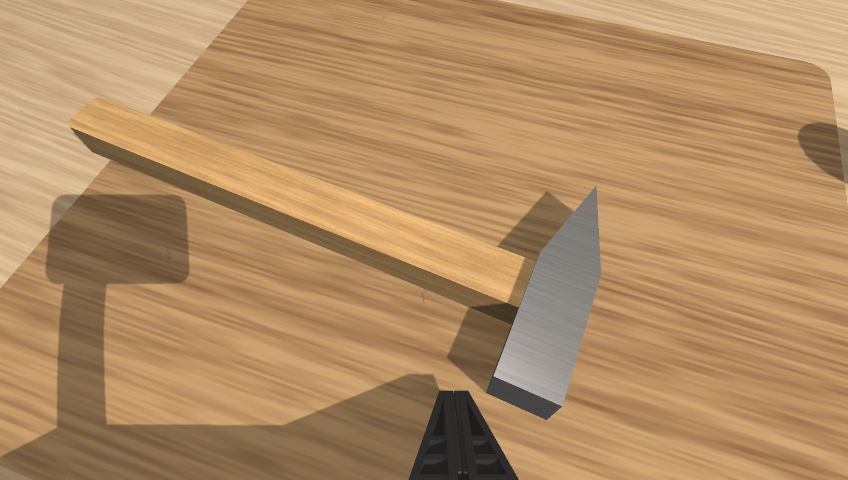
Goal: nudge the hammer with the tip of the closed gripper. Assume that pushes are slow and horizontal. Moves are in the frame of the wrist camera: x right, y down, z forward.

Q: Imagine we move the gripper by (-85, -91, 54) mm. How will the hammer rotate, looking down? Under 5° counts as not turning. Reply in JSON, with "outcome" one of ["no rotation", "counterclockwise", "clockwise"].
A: {"outcome": "clockwise"}
